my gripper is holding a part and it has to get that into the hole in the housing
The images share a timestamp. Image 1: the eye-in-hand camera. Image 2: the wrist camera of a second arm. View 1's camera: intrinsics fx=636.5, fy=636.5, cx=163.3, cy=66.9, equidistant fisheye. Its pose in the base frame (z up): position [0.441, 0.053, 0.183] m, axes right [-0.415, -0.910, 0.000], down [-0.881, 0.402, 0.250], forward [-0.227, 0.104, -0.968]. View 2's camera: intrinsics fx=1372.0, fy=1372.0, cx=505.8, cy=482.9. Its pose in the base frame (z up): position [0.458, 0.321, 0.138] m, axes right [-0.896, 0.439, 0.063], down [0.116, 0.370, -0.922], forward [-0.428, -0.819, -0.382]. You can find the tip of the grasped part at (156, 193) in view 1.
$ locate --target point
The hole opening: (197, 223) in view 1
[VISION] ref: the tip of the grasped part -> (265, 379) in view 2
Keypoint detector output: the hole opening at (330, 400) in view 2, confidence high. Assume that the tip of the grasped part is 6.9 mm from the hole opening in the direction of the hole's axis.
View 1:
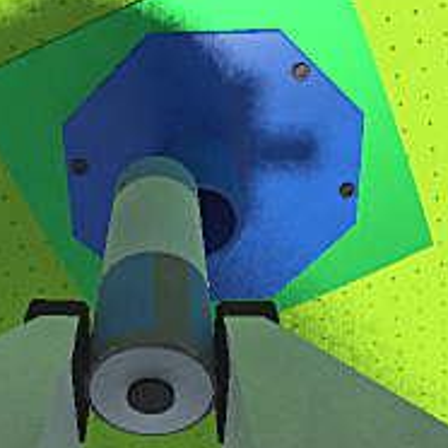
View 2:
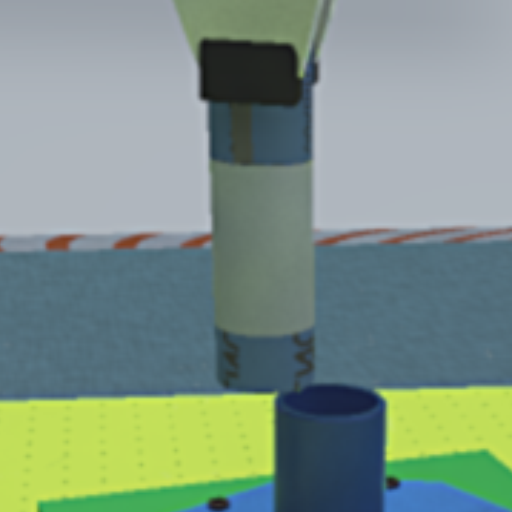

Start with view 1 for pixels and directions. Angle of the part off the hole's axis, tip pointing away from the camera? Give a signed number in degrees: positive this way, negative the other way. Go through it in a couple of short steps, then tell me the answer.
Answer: If it were straight, the part would be seen about 26° from end-on
It's seen about 25° from end-on
Its back end leans 26 - 25 = 1° towards the camera, so its tip points away from the camera
Answer: 1

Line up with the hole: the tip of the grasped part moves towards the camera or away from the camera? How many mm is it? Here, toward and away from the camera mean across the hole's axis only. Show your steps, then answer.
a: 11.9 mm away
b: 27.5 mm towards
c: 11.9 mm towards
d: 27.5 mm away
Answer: View 1: tip at (156, 193), hole at (197, 223)
View 2: tip at (265, 379), hole at (330, 400)
Let g be the gap along the axis, d the offset away from view 1's camera, and s the offset to the right in view 1
s ≈ -9.3 mm
In view 1 it looks -7.6 mm out along the axis: 0.48 g + 0.88 d + 0.05 s = -7.6
In view 2 it looks 3.6 mm out along the axis: 0.94 g - 0.01 d + 0.33 s = 3.6
Solving: g = 7.0 mm, d = -11.9 mm
Answer: a
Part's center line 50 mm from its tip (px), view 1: (152, 328)
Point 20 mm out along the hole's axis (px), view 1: (202, 267)
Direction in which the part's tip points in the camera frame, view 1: [0.00, -0.24, 0.97]
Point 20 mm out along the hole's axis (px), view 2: (332, 302)
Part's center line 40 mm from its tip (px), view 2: (261, 166)
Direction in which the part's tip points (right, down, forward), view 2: [-0.05, 0.92, 0.38]
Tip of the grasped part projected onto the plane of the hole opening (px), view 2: (266, 414)
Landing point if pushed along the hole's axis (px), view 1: (156, 180)
